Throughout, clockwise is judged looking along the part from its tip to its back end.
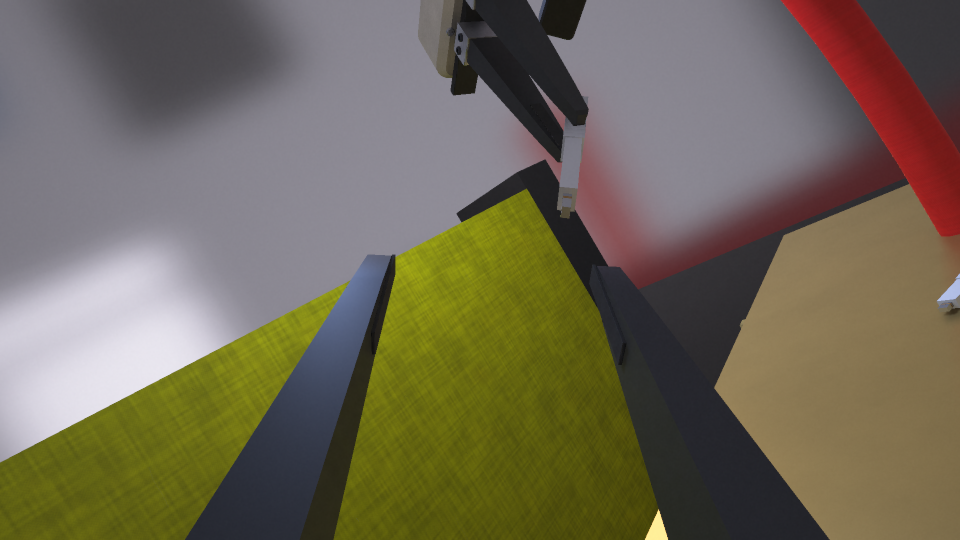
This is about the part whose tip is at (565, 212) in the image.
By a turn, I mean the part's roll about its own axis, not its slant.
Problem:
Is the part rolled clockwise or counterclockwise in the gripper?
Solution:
counterclockwise
